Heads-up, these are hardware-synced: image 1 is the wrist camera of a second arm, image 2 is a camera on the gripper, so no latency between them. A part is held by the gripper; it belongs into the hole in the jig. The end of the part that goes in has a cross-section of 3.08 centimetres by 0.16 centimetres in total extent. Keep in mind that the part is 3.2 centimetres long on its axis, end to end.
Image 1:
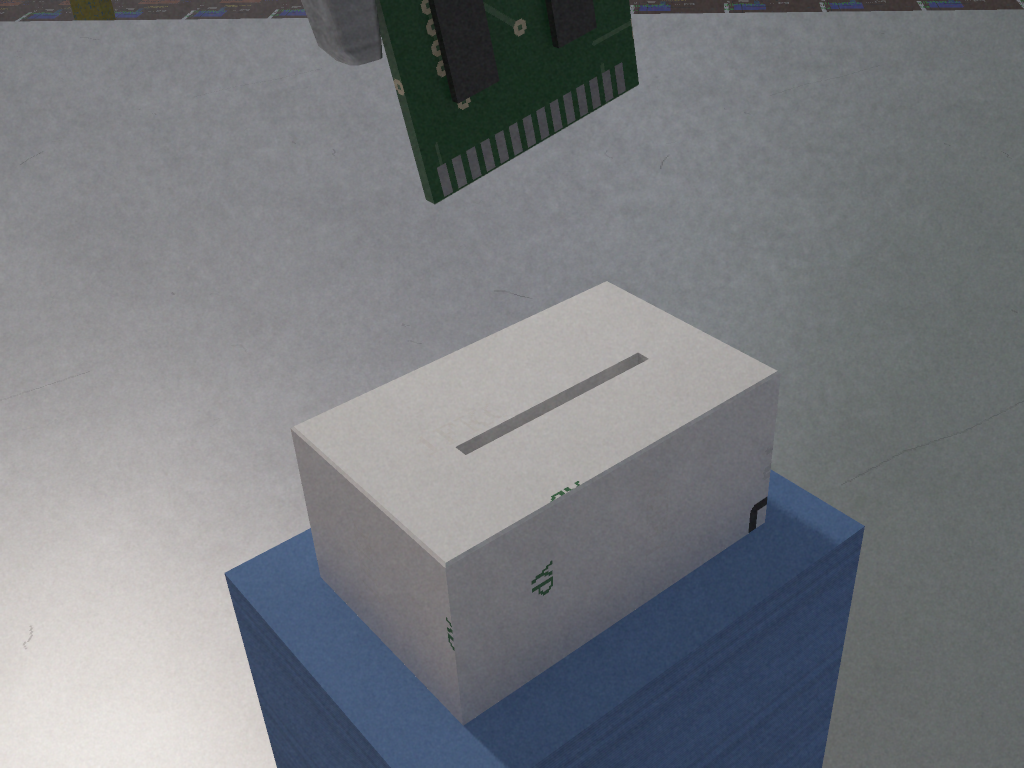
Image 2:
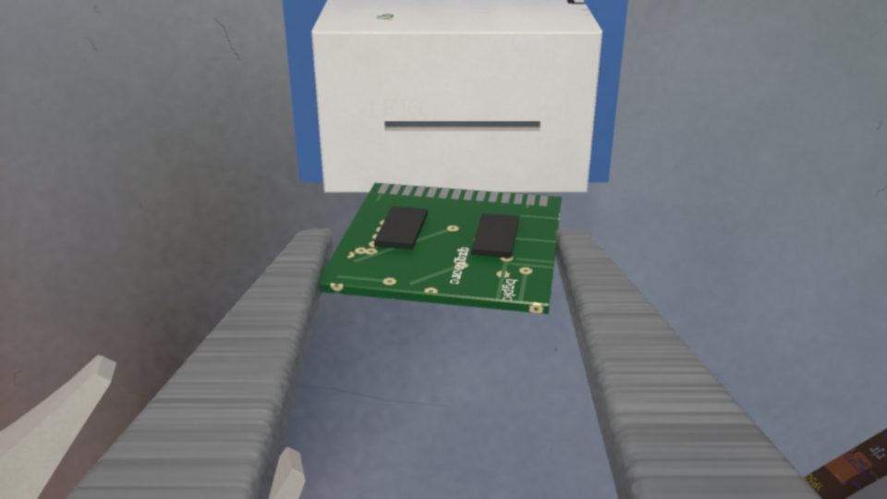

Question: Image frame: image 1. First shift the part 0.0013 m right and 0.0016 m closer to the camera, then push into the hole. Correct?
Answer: No. Swing the part's back end 8° right and 6° farther from the camera, pivoting on its leading end. Then make that move, and guide it straight in.
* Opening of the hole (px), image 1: [556, 400]
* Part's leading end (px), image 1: [537, 141]
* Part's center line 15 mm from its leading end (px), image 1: [513, 14]
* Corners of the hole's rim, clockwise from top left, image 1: [455, 447], [638, 352], [649, 358], [465, 455]
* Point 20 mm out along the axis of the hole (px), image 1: [552, 265]
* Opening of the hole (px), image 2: [462, 125]
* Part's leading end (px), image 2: [466, 193]
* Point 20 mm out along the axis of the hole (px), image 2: [464, 166]
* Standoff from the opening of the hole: 0.0352 m
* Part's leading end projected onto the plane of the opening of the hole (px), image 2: [462, 116]
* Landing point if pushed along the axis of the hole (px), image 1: [546, 394]
